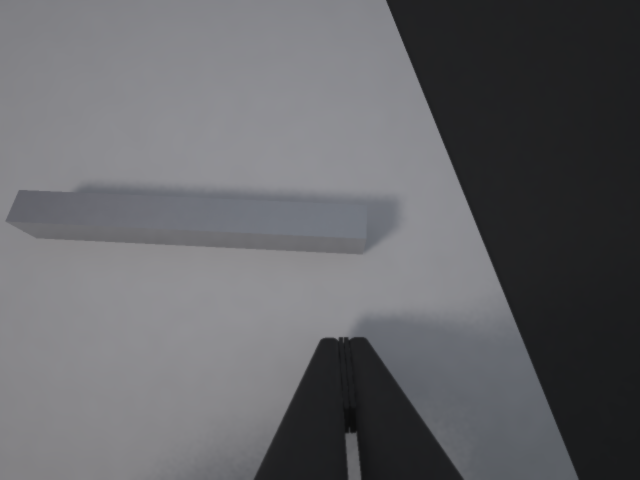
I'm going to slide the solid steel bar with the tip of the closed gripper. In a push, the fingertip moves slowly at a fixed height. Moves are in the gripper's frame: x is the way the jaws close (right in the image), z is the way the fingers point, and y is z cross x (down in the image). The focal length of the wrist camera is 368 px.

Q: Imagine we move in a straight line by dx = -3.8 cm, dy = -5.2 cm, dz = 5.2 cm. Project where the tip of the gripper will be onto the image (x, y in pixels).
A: (256, 188)

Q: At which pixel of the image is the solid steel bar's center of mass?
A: (192, 222)

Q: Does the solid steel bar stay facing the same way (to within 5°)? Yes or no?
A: No
